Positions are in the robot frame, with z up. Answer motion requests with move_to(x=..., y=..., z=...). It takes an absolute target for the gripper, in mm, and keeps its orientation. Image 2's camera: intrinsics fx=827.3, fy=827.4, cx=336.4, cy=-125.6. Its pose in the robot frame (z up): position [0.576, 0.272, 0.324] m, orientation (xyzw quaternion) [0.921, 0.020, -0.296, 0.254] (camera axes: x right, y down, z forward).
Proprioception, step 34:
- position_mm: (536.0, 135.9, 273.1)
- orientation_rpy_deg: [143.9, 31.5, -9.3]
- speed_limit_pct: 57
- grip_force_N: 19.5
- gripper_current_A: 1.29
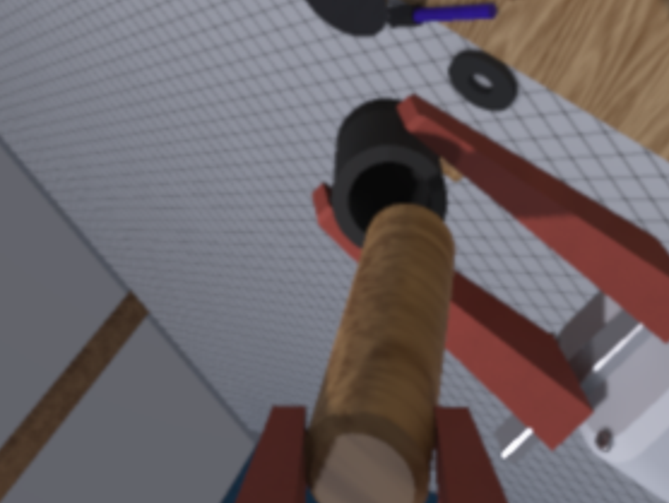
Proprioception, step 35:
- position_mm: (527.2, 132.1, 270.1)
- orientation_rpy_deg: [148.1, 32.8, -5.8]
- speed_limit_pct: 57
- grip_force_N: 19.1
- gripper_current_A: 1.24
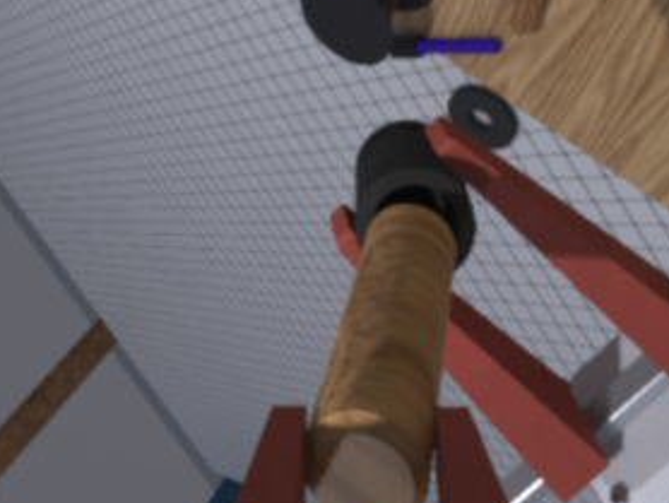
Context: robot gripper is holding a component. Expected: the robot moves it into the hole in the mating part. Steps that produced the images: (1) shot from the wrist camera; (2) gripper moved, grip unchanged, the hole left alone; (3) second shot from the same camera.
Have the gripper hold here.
move_to(x=527.2, y=132.1, z=270.1)
